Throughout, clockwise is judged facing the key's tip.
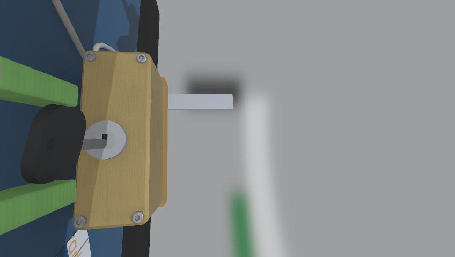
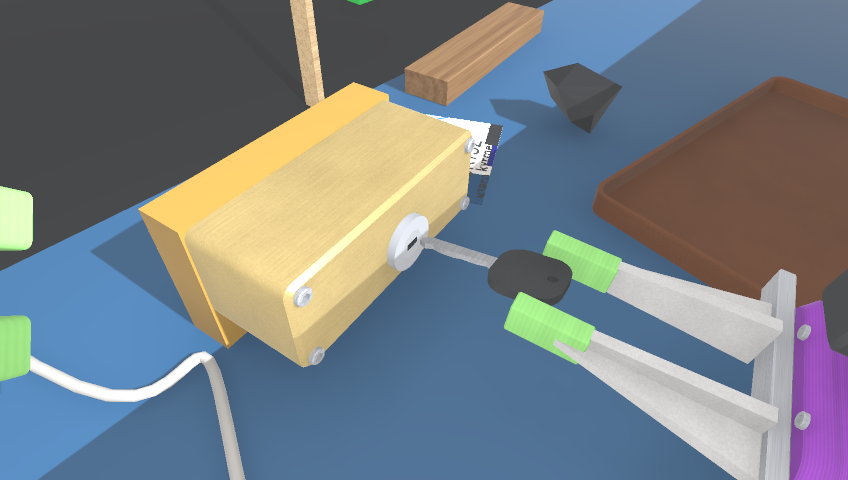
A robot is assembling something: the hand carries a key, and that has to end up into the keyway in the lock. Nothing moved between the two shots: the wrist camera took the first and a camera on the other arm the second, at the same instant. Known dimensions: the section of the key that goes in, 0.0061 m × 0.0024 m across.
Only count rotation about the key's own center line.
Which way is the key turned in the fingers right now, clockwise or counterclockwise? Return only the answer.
Counterclockwise
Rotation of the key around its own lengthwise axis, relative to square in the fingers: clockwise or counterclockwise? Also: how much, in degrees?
10.8 degrees counterclockwise
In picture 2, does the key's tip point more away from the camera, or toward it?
Away
